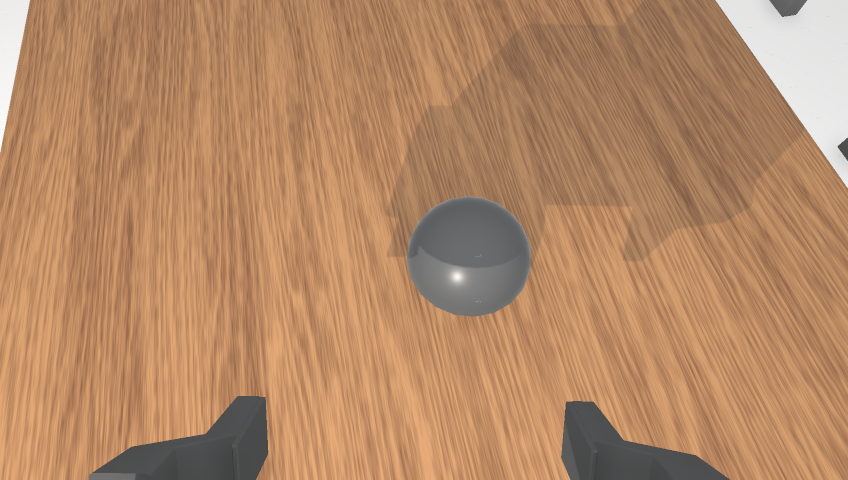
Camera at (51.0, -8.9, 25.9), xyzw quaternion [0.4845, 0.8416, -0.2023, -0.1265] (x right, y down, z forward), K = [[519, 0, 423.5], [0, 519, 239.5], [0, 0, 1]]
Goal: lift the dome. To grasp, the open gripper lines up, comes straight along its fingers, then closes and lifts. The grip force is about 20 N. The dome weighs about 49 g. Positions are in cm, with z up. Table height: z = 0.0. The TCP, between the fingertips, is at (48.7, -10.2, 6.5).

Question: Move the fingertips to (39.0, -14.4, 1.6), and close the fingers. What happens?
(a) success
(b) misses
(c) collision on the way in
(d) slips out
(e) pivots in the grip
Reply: a

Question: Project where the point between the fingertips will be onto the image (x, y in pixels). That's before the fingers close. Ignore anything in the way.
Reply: (439, 233)

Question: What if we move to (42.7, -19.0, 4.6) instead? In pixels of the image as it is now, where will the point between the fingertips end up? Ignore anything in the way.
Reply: (318, 219)

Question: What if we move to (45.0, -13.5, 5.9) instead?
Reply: (390, 304)

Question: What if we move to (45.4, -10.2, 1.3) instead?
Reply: (450, 380)

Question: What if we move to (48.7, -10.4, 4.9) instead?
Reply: (409, 429)
